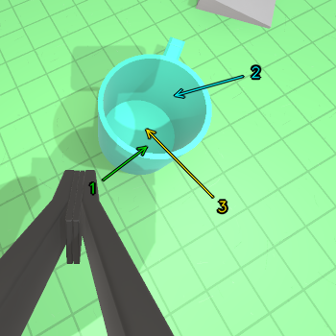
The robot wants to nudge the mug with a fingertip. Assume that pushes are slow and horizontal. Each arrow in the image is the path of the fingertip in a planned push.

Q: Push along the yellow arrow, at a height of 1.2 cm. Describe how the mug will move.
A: It slides along with almost no turn.
